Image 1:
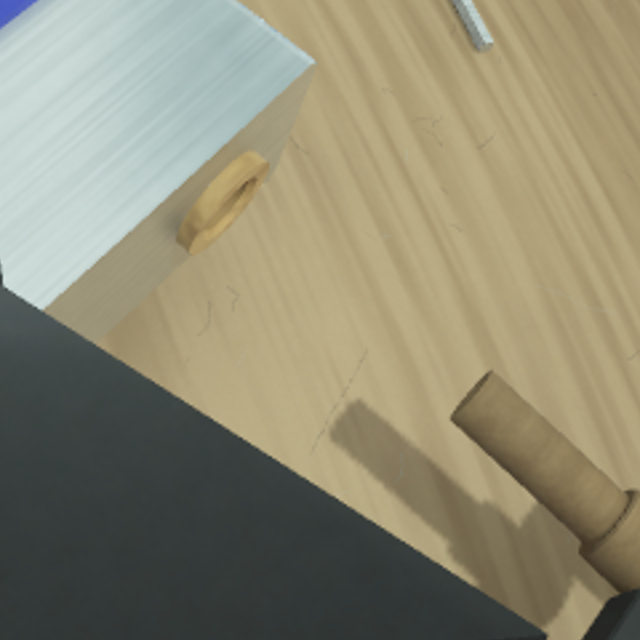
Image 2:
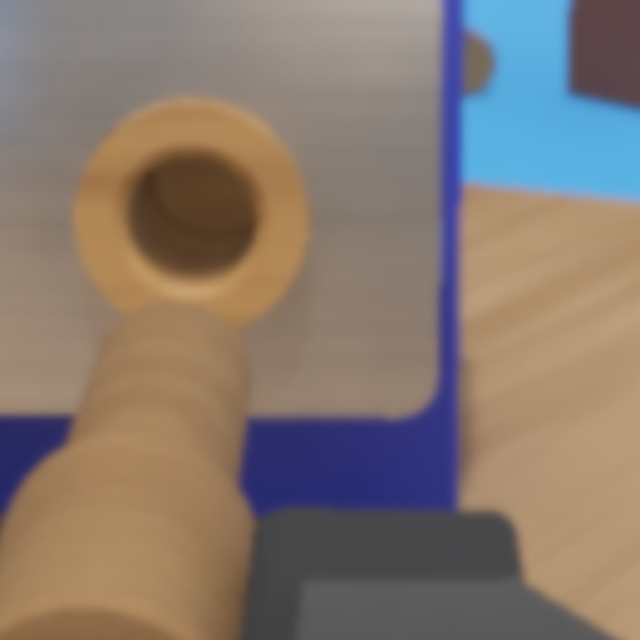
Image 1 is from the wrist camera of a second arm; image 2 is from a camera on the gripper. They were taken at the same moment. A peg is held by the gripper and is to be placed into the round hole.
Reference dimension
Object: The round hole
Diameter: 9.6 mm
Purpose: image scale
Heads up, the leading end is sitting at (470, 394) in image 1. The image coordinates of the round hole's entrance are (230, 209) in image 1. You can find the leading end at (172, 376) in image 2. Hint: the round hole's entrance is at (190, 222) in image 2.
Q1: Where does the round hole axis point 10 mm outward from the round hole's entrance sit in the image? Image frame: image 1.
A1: (283, 255)

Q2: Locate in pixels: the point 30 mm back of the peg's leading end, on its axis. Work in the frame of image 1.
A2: (624, 537)

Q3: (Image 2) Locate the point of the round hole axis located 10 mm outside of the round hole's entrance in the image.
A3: (176, 252)

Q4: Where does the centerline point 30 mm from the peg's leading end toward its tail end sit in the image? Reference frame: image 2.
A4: (125, 581)

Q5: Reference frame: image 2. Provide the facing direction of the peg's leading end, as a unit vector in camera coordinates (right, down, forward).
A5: [0.01, -0.37, 0.93]

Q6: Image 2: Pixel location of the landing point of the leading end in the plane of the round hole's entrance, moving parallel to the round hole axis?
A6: (234, 220)

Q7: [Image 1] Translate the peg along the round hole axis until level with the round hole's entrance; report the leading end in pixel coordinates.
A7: (244, 194)

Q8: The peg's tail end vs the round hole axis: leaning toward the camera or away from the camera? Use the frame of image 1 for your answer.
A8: Away

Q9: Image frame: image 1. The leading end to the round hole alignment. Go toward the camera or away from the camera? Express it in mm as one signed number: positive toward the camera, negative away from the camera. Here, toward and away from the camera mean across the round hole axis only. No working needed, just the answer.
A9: 1.4

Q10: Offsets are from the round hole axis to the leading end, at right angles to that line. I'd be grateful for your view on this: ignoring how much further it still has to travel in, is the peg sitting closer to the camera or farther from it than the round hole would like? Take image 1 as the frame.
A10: farther
